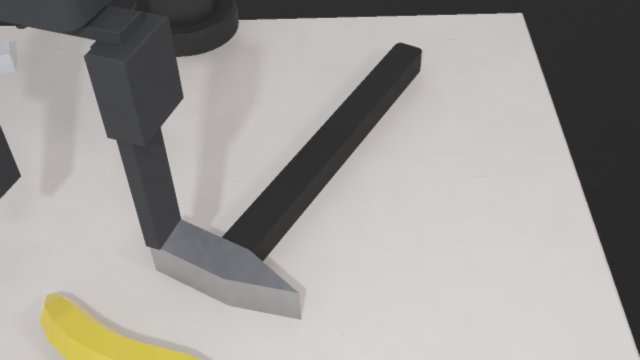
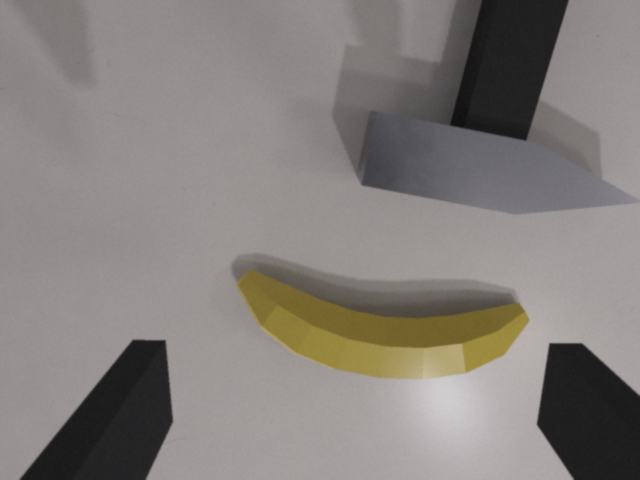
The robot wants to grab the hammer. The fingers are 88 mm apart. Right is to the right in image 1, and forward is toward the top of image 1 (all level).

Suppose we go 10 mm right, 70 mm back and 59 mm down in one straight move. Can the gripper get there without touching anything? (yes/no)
yes
